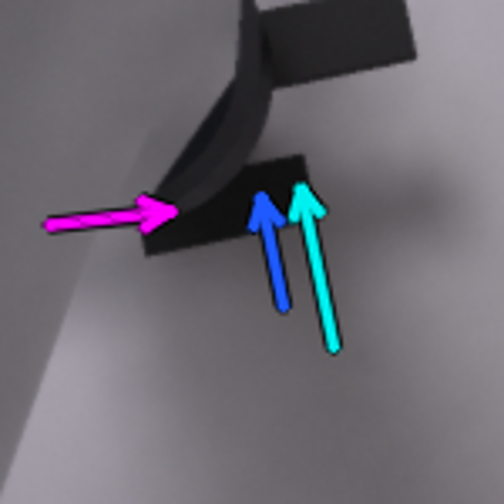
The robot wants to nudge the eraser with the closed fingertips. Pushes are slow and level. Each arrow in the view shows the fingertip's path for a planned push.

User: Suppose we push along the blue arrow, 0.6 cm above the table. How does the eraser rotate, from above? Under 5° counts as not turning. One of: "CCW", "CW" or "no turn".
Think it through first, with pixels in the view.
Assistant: The push goes from [283, 306] to [261, 198].
In the view, it goes mostly up.
The center of mass is at [226, 205].
The push's line passes right of the center of mass.
Pushing up, right of the center of mass, turns it counterclockwise.
Answer: CCW
